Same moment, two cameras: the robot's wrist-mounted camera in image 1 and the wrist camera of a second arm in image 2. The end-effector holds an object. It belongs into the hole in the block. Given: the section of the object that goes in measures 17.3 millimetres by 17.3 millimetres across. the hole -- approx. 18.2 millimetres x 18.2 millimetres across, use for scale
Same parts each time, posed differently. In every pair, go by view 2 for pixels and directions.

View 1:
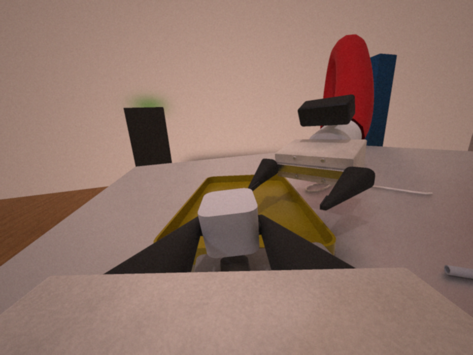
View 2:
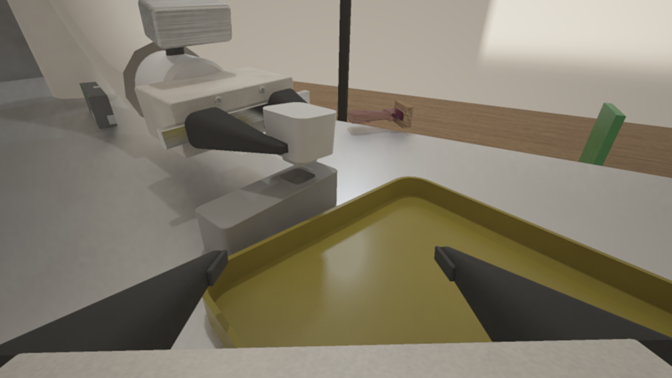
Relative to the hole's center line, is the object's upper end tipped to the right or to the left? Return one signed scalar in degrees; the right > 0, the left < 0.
2

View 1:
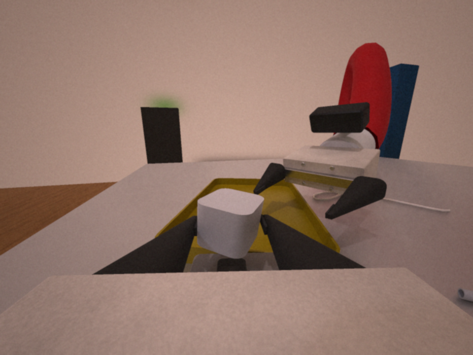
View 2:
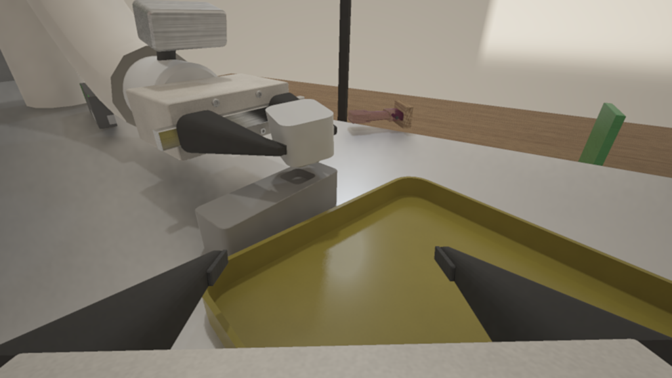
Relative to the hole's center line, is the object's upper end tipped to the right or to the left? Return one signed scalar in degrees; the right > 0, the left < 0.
-5
